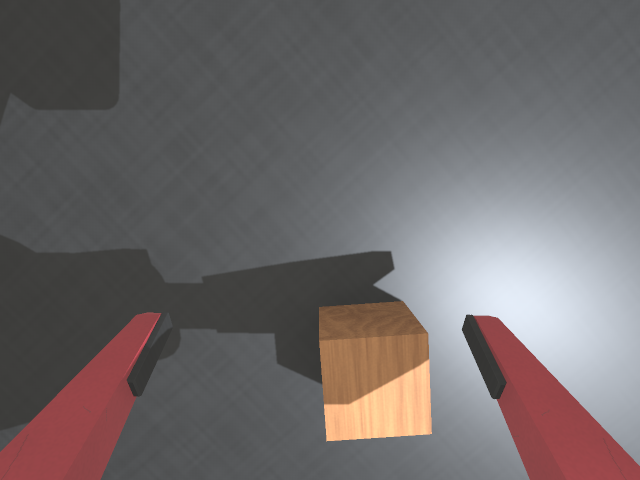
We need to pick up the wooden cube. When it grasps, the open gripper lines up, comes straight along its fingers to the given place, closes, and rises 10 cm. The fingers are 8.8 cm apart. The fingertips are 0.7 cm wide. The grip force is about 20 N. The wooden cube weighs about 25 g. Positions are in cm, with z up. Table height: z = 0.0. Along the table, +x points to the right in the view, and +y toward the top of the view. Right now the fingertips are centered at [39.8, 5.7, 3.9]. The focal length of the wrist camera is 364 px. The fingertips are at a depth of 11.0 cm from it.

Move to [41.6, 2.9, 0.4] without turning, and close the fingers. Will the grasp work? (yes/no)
yes
